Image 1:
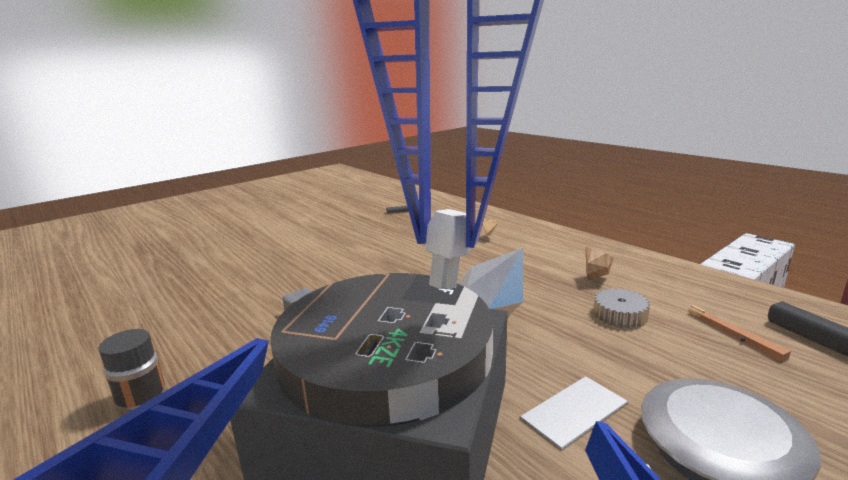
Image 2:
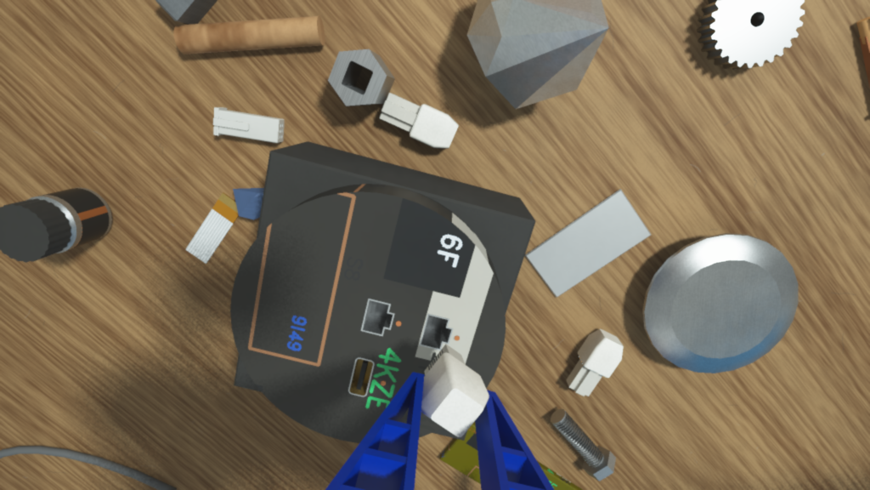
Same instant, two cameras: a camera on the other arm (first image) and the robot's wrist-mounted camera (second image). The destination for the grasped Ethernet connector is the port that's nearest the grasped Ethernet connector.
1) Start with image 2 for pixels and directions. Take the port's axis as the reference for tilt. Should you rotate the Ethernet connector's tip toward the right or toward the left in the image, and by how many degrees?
Toward the right, 8°
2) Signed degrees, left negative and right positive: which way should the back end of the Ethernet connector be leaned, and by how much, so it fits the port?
-8°
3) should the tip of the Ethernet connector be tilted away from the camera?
no
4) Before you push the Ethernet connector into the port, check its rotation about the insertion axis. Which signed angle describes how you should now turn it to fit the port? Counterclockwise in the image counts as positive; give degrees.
+24°
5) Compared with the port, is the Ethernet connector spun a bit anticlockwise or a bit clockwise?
clockwise
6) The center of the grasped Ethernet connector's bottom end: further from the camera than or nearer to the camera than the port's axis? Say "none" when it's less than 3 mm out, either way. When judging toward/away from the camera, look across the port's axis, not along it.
none
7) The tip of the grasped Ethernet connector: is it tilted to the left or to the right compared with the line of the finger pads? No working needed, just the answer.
left
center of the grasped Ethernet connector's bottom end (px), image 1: (442, 284)
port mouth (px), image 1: (436, 320)
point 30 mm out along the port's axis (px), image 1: (434, 261)
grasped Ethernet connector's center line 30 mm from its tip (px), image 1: (451, 219)
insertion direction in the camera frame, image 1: [0.04, 0.93, 0.37]
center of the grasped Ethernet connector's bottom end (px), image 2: (442, 362)
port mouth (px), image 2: (434, 332)
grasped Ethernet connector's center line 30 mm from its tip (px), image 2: (455, 407)
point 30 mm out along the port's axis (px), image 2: (430, 377)
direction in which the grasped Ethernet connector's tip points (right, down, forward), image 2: [-0.12, -0.16, 0.98]
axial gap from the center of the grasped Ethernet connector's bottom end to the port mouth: 19 mm
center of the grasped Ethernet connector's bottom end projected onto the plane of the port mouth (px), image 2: (444, 335)
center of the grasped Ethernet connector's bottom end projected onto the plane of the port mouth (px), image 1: (443, 321)
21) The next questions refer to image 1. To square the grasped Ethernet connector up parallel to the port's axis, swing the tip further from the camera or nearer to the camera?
further
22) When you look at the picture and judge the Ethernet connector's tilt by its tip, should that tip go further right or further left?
The tip should go further right.
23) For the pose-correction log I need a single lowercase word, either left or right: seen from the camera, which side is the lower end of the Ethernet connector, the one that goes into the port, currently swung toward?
left
